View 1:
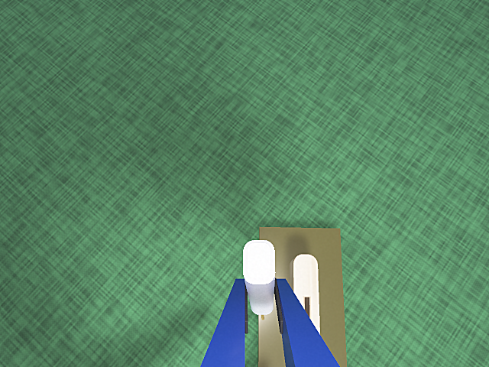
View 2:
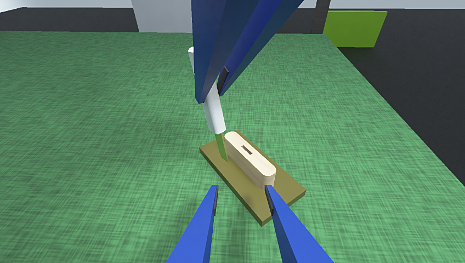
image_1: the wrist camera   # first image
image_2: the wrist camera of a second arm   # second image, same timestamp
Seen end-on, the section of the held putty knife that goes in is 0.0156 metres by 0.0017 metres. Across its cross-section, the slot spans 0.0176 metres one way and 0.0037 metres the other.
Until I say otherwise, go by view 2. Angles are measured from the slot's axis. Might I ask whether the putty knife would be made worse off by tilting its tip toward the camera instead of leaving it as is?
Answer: Yes

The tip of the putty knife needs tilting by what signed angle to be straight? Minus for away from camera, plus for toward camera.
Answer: -7°

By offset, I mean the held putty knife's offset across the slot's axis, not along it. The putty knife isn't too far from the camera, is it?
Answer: No, it isn't.

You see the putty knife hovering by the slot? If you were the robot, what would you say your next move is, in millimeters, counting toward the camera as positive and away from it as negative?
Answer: -18.4 mm

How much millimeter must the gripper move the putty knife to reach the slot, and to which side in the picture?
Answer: 24.8 mm to the right

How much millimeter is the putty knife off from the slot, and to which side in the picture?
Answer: 24.8 mm to the left

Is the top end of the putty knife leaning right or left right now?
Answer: Left

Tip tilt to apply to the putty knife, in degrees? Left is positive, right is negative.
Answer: +9°
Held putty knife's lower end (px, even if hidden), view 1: (262, 310)
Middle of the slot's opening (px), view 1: (307, 310)
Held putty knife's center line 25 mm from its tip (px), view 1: (262, 303)
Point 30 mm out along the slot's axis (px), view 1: (314, 312)
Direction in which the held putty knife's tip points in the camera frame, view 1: [0.06, 0.46, 0.89]
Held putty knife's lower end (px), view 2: (224, 159)
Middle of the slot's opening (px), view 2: (246, 149)
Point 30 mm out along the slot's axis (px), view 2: (247, 129)
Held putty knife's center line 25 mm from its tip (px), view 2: (220, 141)
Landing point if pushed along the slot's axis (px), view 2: (224, 160)
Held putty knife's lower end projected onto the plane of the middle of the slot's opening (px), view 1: (262, 309)

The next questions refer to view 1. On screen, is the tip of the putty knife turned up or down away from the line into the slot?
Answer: down
